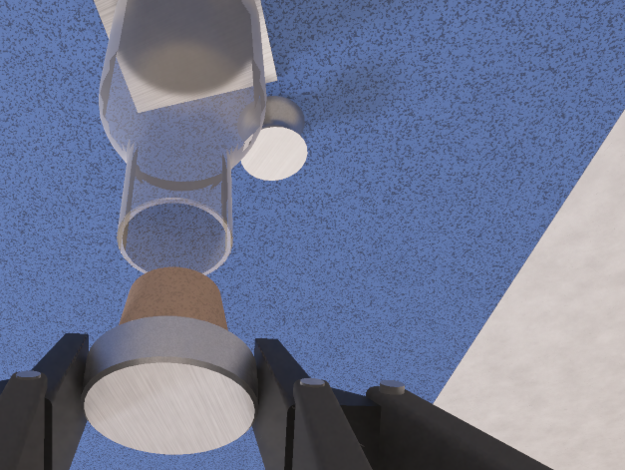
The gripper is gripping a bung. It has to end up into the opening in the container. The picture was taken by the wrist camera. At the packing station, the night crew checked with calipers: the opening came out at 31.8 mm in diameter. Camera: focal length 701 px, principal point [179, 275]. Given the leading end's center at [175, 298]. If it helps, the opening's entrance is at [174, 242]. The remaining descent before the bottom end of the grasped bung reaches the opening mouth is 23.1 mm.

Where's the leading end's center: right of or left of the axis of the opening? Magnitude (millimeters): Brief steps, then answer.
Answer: Leading end at [175, 298], opening at [174, 242]
Gap along the axis ≈ 23.1 mm
Pushed straight in, it lands at [177, 240]
Its miss has a component of 3.1 px right
Scale that way ≈ 3.32 px/mm
Offset = 3.1 / 3.32 = 0.9 mm
Final answer: Right, 0.9 mm

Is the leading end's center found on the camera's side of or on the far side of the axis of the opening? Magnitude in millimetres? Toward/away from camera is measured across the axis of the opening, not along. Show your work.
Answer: Leading end at [175, 298], opening at [174, 242]
Gap along the axis ≈ 23.1 mm
Pushed straight in, it lands at [177, 240]
Its miss has a component of 2.2 px towards the camera
Scale that way ≈ 2.37 px/mm
Offset = 2.2 / 2.37 = 0.9 mm
Final answer: Camera's side, 0.9 mm

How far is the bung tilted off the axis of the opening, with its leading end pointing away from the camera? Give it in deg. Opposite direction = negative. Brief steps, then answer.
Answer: If it were straight, the bung would be seen about 49° from end-on
It's seen about 49° from end-on
Its rear end leans 49 - 49 = 0°
Final answer: 0
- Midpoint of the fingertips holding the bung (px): [170, 380]
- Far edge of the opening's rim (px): [172, 277]
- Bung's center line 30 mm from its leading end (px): [170, 389]
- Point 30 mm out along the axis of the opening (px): [170, 319]
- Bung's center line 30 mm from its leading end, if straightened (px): [170, 389]
